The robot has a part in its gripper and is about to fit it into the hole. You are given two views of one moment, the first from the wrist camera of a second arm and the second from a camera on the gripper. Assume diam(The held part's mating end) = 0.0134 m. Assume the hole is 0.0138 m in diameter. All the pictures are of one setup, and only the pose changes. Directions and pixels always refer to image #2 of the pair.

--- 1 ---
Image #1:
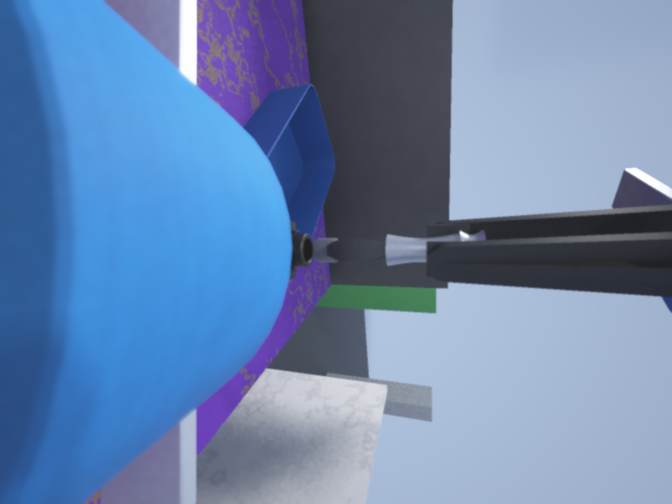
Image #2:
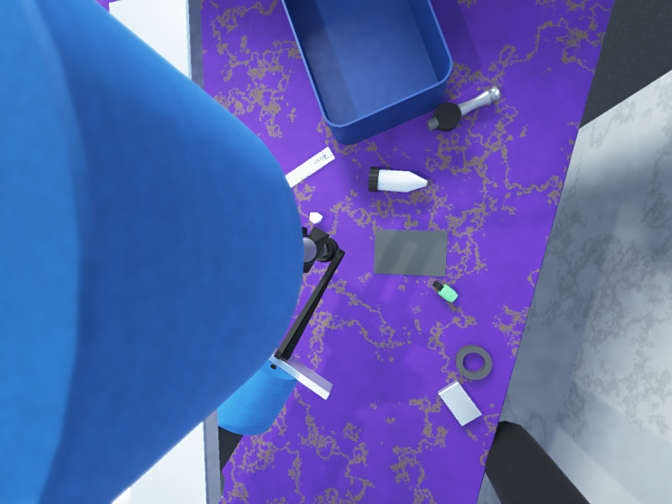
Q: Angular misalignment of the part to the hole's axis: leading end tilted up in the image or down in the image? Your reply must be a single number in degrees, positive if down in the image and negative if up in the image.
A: 0
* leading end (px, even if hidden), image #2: (319, 249)
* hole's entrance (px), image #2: (320, 249)
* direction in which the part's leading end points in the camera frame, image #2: [0.19, -0.01, 0.98]
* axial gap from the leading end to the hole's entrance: 0.6 cm

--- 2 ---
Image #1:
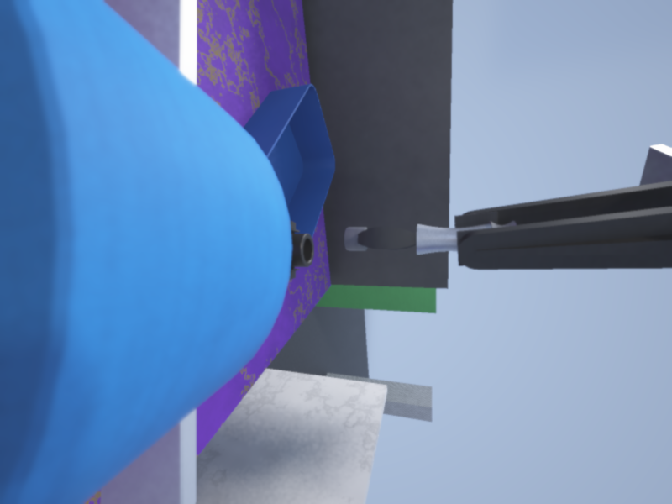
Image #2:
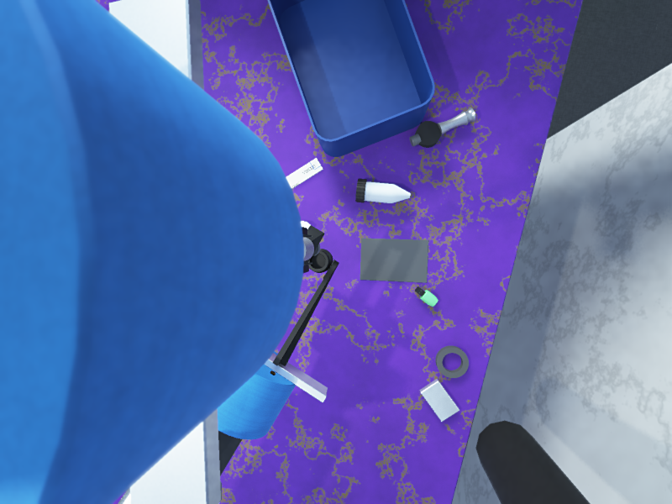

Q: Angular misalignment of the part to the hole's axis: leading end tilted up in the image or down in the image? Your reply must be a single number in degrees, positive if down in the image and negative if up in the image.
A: -1
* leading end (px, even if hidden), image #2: (312, 247)
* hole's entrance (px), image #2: (317, 261)
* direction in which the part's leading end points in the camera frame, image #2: [0.10, -0.03, 0.99]
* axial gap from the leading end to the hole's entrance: 2.0 cm

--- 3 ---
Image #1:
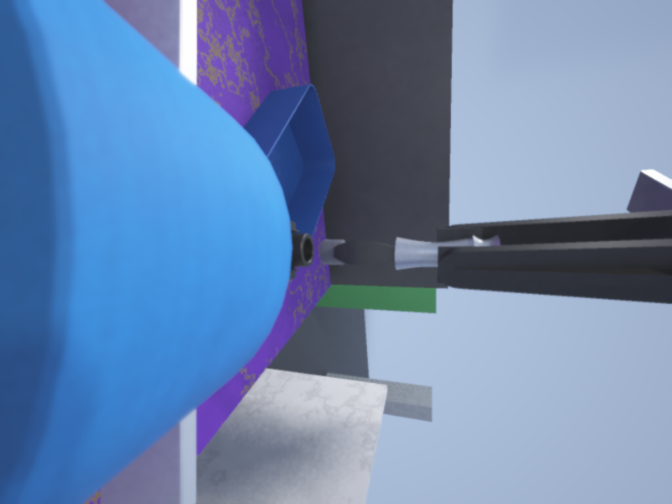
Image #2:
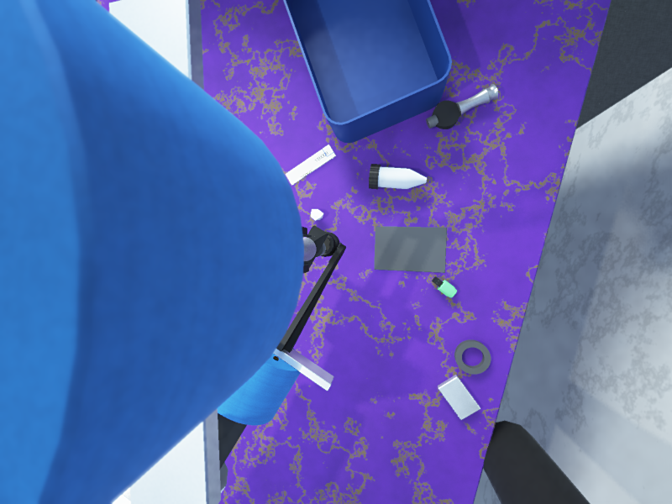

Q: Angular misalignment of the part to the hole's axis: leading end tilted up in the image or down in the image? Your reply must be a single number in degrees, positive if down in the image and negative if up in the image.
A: -1
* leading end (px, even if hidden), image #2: (317, 248)
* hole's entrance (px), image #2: (322, 244)
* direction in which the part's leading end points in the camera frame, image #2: [0.17, -0.03, 0.98]
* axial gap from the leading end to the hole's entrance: 1.1 cm

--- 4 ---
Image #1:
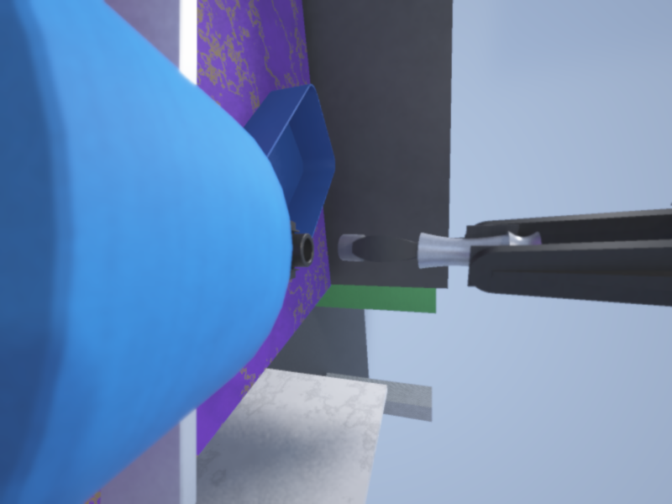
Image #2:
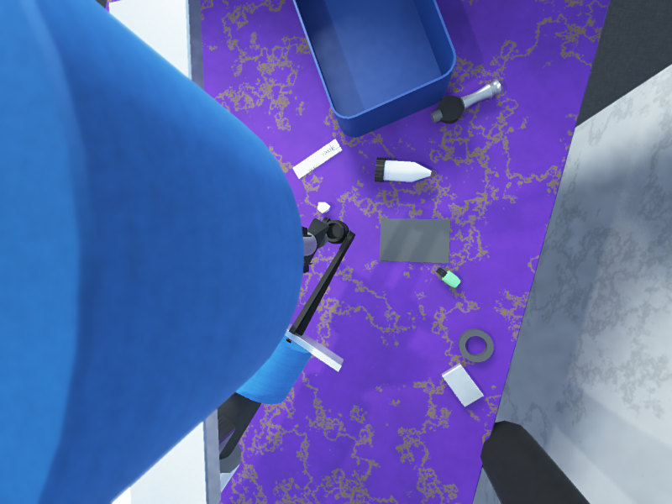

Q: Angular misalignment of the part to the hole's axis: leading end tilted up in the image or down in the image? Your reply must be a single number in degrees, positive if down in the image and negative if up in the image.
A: -7
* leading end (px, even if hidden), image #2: (320, 238)
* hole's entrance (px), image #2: (333, 231)
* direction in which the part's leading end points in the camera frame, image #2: [0.21, -0.13, 0.97]
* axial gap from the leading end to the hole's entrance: 2.3 cm

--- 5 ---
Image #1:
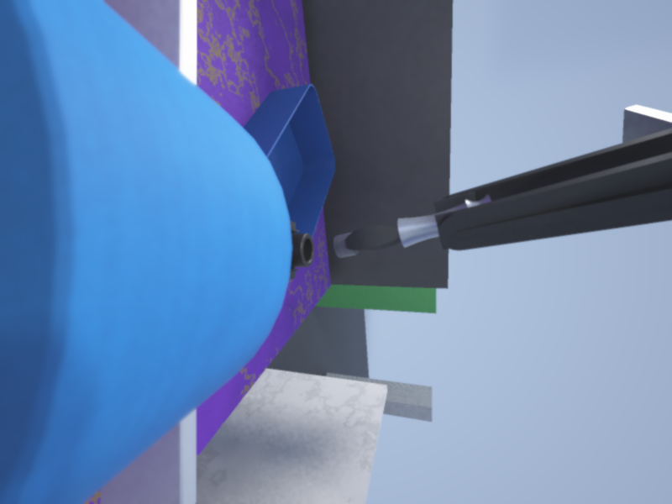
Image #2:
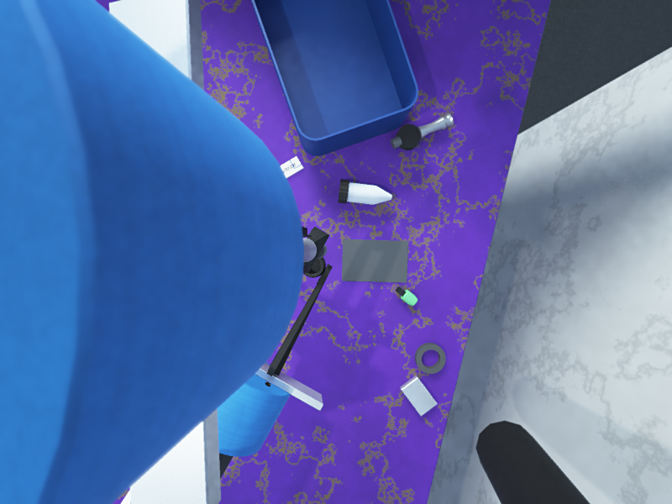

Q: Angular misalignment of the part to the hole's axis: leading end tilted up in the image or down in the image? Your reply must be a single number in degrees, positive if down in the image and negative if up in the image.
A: 1
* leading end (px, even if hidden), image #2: (319, 249)
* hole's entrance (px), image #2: (312, 266)
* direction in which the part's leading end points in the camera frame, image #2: [0.19, -0.01, 0.98]
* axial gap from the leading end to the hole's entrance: 1.3 cm
